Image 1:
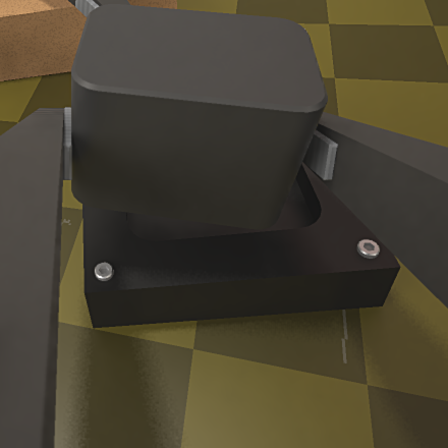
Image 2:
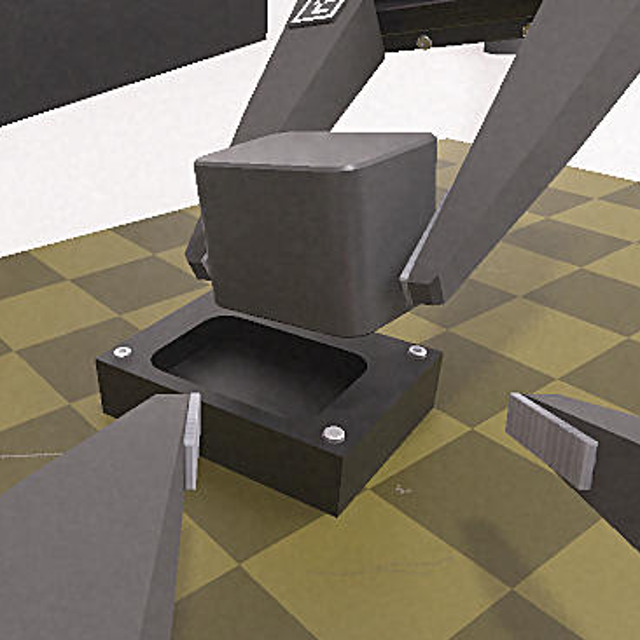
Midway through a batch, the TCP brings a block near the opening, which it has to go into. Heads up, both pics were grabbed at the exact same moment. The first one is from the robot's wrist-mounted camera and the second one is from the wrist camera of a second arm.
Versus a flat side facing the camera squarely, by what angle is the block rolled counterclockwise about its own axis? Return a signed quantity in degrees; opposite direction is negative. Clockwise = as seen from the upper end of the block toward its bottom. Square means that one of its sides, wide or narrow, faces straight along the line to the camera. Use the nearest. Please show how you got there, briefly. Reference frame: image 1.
Across its bottom, its midline runs from [81, 157] to [270, 180]
Square to the camera, that would run from [83, 151] to [270, 187]
So it's rolled about 6° counterclockwise
=> 6

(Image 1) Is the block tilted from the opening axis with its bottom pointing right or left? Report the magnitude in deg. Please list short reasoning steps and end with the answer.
Bottom at [173, 168]
30 mm back along its center line: [191, 75]
If it were straight, that would be at [170, 76]
The difference has a component of 20.3 px right
At about 4.52 px/mm, that's 20.3 / 4.52 = 4.5 mm
Its upper end leans asin(4.5 / 30) = 9° that way, so its bottom points left
=> 9° left

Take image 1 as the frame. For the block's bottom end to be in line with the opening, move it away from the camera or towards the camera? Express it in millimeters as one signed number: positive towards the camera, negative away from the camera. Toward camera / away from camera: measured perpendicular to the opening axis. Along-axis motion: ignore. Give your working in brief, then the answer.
Image 1: bottom at [173, 168], opening at [213, 183]
Image 2: bottom at [320, 298], opening at [257, 361]
Let g be the gap along the axis, d the offset away from image 1's camera, and s the offset to the right in image 1
s ≈ -11.0 mm
In image 1 it looks 3.3 mm out along the axis: 0.67 g + 0.74 d + 0.04 s = 3.3
In image 2 it looks 16.1 mm out along the axis: 0.86 g - 0.37 d + 0.35 s = 16.1
Solving: g = 18.3 mm, d = -11.5 mm
=> -11.5

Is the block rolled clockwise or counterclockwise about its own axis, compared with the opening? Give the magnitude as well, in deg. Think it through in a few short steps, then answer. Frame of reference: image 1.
Across its bottom, its midline runs from [81, 157] to [270, 180]
Matched to the opening, that would run from [80, 168] to [267, 168]
So it's rolled about 10° clockwise
=> 10° clockwise

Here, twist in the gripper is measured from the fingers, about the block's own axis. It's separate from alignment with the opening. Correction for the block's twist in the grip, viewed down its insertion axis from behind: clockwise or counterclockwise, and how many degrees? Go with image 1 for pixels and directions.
Counterclockwise 10°

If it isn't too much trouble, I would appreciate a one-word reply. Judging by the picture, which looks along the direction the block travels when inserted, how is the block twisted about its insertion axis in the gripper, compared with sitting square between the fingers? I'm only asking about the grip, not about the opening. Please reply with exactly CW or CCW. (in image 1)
CW
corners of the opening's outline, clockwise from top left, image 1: [119, 149], [287, 131], [330, 225], [129, 243]
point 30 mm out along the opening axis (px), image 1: [217, 105]
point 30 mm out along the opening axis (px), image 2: [258, 257]
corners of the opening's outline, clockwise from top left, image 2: [138, 362], [220, 310], [378, 360], [306, 426]
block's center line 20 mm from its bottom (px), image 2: [314, 221]
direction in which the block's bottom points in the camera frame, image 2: [0.14, 0.85, 0.50]
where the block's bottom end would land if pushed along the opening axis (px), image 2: [316, 360]
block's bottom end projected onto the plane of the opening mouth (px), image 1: [175, 212]
